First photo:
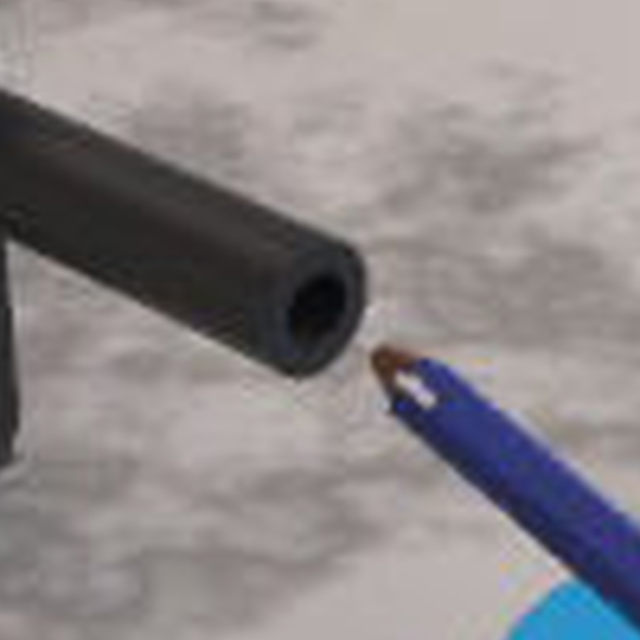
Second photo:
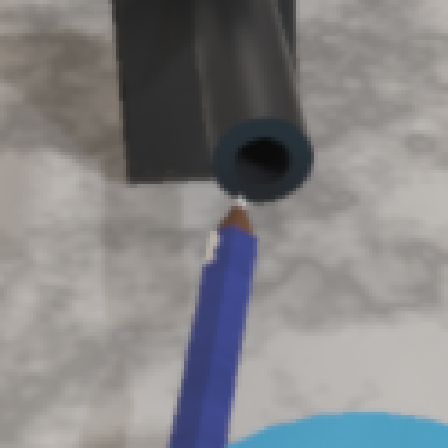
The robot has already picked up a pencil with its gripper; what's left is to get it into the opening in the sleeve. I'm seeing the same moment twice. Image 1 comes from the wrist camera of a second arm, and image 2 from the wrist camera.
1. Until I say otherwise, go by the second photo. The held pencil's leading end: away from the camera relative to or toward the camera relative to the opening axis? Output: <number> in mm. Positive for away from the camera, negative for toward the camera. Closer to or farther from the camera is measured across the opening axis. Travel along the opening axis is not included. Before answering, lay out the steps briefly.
The second photo: leading end at (240, 199), opening at (262, 161)
The first photo: leading end at (366, 343), opening at (316, 309)
Let g be the gap along the axis, d the offset away from the second photo's camera, and s the offset to the right in the second photo
s ≈ -3.9 mm
In the second photo it looks 4.5 mm out along the axis: 0.58 g + 0.81 d + 0.01 s = 4.5
In the first photo it looks 1.0 mm across the axis (down is positive): 0.71 d - 0.7 s = 1.0
Solving: g = 11.2 mm, d = -2.4 mm
Final answer: -2.4

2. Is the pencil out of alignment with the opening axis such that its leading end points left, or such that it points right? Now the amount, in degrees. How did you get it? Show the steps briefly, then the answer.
Leading end at (240, 199)
30 mm back along its center line: (212, 365)
If it were straight, that would be at (263, 350)
The difference has a component of 53.2 px left
At about 8.43 px/mm, that's 53.2 / 8.43 = 6.3 mm
Its rear end leans asin(6.3 / 30) = 12° that way, so its leading end points right
Final answer: right, 12 degrees

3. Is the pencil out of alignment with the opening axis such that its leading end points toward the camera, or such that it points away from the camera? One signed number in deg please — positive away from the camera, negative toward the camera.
-3
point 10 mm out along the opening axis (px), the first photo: (386, 342)
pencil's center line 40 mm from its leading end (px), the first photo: (612, 556)
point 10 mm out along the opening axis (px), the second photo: (270, 203)
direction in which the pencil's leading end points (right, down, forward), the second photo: [0.19, -0.65, 0.73]
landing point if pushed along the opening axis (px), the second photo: (233, 152)
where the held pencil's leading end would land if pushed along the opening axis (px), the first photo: (286, 306)
